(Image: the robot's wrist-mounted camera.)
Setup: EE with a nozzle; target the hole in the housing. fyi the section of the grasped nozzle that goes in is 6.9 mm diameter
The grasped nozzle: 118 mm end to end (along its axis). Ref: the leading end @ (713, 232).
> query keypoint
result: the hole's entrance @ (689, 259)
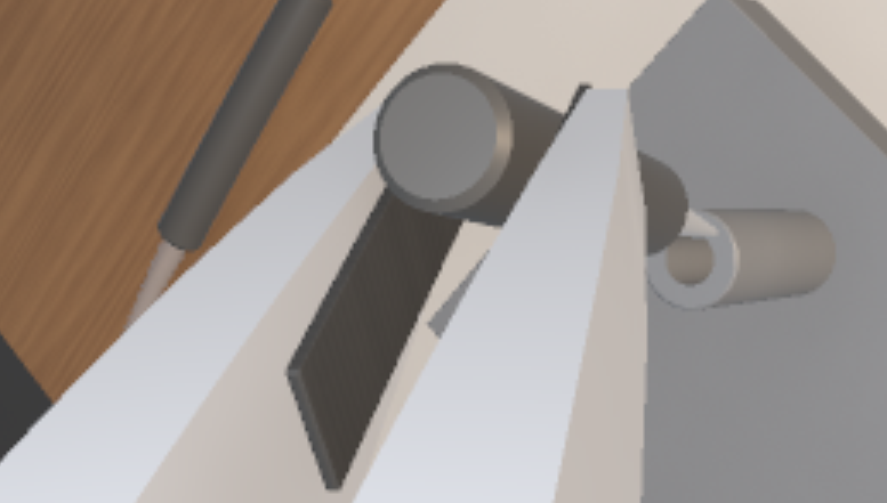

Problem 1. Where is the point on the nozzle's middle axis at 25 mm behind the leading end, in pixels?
(678, 220)
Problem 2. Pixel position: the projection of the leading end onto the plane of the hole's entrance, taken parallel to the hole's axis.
(735, 232)
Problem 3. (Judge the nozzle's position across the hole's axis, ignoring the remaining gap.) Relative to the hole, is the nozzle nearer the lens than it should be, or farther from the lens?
Nearer
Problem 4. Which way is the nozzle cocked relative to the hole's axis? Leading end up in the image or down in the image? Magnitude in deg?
4° down
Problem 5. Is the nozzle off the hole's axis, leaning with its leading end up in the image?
No
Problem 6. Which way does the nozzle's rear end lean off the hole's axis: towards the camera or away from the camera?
Towards
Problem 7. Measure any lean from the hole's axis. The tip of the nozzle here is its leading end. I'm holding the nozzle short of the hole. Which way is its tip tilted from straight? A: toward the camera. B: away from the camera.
B
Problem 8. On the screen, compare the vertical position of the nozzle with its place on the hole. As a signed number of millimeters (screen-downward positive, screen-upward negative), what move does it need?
+4 mm
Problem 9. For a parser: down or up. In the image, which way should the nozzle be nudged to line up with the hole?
down
